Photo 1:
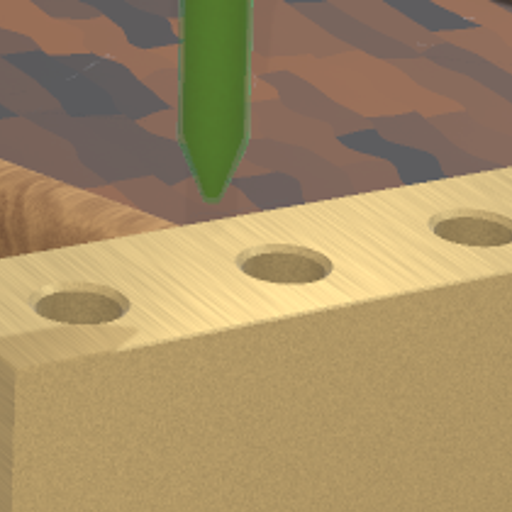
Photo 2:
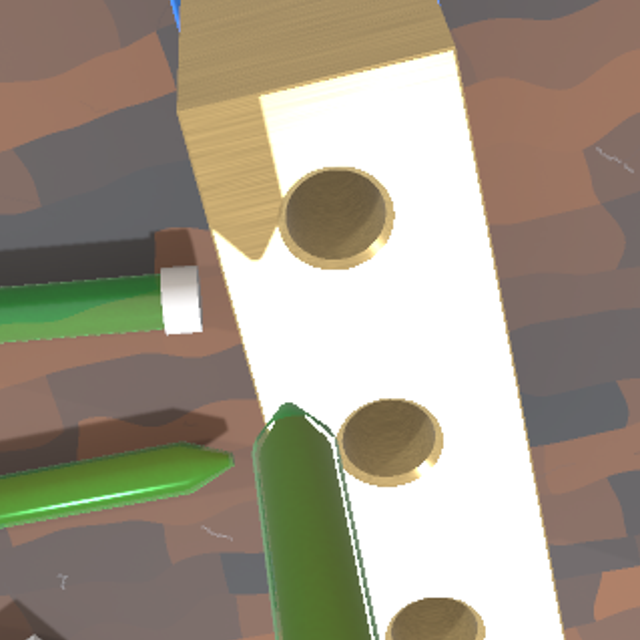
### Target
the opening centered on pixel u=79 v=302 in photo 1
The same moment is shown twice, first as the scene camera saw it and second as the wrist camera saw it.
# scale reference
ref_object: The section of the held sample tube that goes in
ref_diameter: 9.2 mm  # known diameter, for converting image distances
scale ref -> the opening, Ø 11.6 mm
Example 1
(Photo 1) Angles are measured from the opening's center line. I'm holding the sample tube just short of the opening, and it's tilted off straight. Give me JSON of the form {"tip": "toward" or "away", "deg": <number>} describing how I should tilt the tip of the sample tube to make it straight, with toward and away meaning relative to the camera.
{"tip": "away", "deg": 2}
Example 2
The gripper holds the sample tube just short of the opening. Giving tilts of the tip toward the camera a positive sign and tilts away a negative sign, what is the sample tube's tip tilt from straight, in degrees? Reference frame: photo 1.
+2°
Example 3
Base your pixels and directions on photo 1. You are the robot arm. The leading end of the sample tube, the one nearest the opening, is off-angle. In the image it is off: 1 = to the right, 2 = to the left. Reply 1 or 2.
1
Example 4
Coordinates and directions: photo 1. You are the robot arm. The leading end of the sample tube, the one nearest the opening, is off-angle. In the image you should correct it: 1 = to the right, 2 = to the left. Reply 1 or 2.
2
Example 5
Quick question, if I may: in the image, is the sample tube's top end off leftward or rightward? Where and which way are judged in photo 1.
It is off 2° leftward.
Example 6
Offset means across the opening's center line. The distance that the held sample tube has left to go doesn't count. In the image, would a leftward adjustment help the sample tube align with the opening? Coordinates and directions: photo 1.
Yes
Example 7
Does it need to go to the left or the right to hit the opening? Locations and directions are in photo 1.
left
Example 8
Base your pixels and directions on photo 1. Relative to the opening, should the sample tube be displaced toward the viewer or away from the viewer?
Away from the viewer
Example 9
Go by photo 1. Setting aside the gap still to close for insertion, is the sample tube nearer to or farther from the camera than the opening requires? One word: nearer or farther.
nearer
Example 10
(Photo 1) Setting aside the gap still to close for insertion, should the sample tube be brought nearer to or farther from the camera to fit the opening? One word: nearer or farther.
farther
